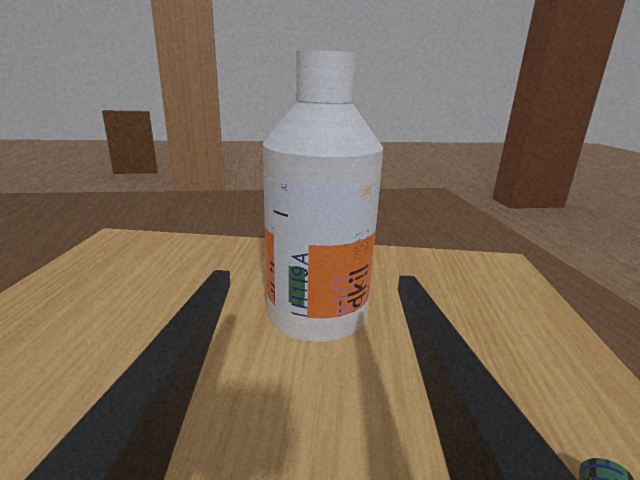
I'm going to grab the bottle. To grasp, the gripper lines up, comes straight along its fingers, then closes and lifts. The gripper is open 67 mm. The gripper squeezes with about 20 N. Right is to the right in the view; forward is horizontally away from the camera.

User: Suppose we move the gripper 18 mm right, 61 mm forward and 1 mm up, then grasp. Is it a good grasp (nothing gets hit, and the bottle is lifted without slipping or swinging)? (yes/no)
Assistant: no

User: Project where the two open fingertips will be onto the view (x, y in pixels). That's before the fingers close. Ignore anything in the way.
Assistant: [288, 221] and [411, 225]

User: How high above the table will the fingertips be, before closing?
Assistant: 60 mm
